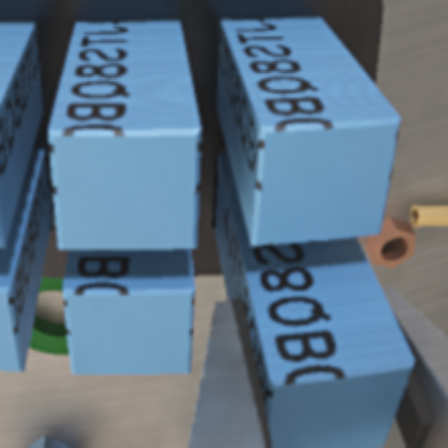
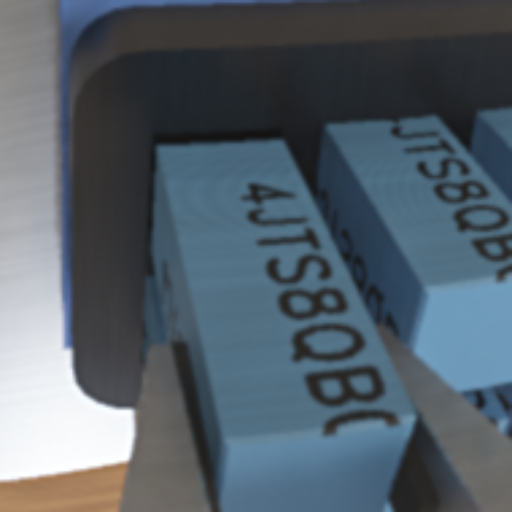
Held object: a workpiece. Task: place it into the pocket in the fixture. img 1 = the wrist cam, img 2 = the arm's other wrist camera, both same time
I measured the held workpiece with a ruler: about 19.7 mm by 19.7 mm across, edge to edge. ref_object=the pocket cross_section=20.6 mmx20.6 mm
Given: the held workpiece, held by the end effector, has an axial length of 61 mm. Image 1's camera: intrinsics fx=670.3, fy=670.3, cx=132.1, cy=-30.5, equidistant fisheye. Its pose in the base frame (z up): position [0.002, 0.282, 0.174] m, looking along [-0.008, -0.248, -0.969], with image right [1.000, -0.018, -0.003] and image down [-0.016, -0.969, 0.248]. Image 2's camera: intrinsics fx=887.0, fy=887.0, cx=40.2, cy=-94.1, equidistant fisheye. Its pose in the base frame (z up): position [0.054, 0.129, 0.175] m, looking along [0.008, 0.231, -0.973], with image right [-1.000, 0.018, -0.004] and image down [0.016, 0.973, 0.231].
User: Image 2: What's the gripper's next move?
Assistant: It's lined up and straight, so guide it straight in.
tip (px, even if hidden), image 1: (263, 190)
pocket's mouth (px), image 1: (261, 186)
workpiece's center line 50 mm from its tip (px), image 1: (317, 364)
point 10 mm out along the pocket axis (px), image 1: (269, 213)
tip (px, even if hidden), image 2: (215, 195)
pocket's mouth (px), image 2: (213, 187)
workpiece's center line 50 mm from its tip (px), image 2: (286, 422)
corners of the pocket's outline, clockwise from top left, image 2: (152, 133), (281, 127), (269, 235), (147, 242)
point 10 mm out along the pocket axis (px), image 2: (225, 221)
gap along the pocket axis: 1.9 mm
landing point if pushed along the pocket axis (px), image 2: (213, 189)
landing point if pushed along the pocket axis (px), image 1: (261, 185)
